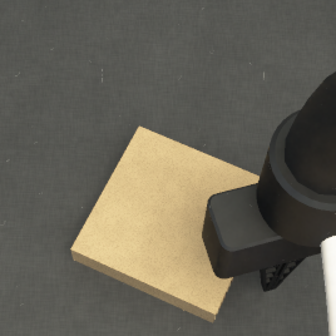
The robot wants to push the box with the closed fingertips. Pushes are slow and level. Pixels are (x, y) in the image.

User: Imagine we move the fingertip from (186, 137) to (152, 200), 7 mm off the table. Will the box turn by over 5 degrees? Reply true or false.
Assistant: true
